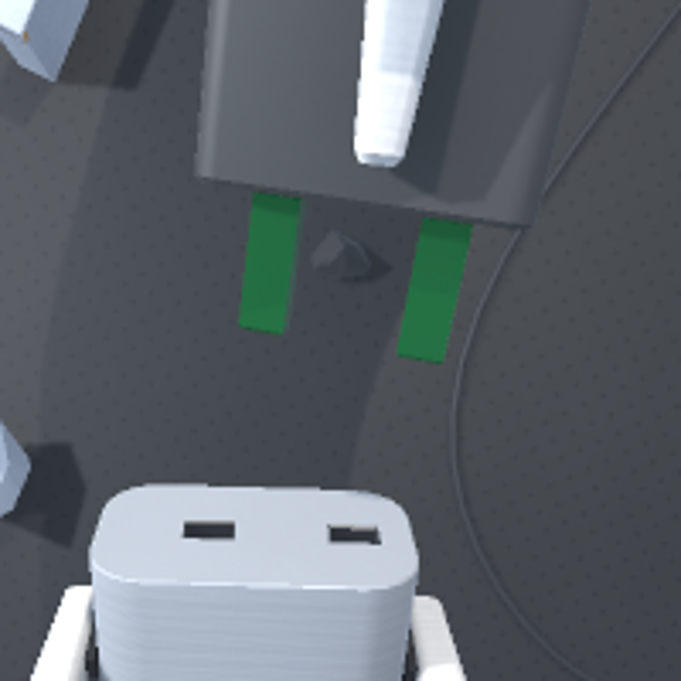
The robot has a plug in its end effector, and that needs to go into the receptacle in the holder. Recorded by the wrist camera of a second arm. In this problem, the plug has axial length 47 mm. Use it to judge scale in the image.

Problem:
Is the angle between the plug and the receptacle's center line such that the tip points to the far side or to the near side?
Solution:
Near side
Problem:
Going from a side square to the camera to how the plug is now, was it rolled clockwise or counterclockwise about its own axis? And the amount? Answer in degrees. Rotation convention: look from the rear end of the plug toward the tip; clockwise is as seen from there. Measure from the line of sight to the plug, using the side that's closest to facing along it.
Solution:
Clockwise, 7°
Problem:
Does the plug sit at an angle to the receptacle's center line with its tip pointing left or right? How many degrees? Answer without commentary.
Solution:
Left, 5°
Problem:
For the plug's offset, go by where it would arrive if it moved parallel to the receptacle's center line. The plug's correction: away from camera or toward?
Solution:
Toward the camera.
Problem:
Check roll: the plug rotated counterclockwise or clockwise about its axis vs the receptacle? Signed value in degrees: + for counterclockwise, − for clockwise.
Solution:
-14
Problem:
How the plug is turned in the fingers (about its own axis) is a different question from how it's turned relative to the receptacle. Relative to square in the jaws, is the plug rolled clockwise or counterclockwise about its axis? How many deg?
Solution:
Clockwise, 15°
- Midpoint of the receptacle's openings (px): (281, 532)
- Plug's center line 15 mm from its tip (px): (359, 228)
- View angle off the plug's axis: 78°
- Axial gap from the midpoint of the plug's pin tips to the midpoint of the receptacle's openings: 28 mm
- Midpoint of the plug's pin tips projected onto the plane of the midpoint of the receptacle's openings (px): (325, 523)
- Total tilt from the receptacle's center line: 8°
